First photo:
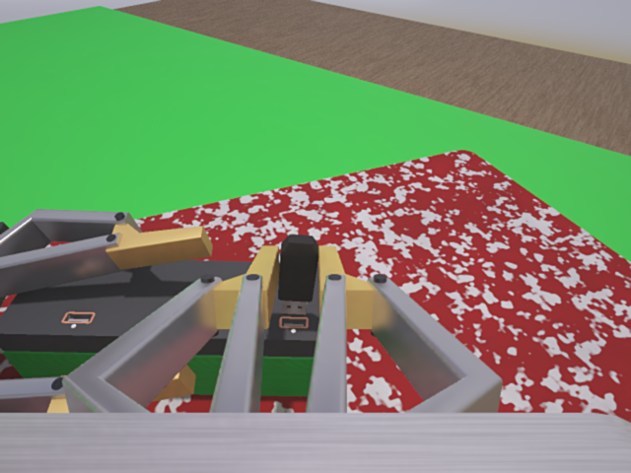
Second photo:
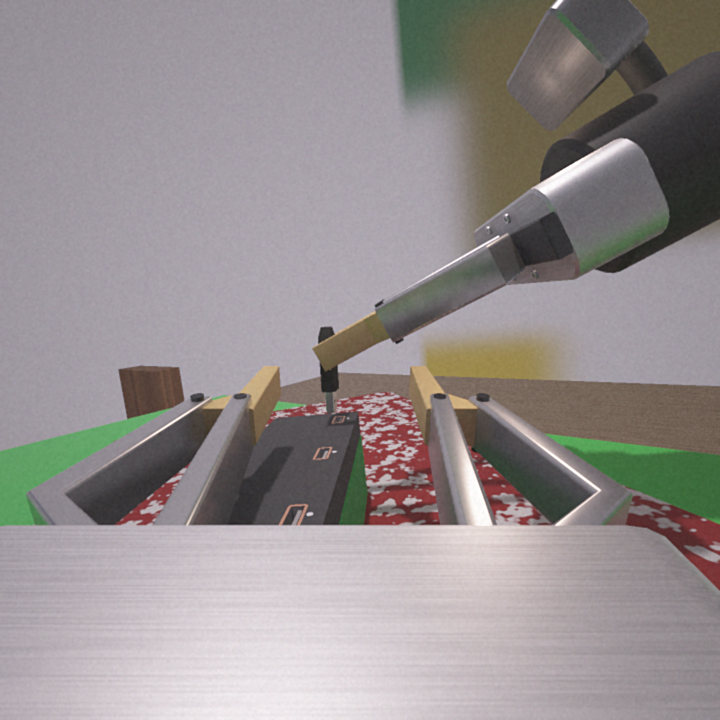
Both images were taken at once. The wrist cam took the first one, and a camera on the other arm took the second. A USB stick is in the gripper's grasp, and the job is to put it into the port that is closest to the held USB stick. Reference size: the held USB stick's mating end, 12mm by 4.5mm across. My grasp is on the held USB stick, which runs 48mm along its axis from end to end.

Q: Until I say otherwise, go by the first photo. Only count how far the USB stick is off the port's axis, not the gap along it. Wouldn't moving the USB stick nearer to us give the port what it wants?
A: Yes
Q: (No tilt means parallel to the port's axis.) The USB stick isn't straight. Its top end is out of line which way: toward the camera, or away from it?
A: toward
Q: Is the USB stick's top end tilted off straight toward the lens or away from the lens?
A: Toward the lens, 2 degrees.
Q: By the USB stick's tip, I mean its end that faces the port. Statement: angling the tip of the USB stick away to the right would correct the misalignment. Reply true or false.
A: true
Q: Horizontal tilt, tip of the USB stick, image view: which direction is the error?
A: Left
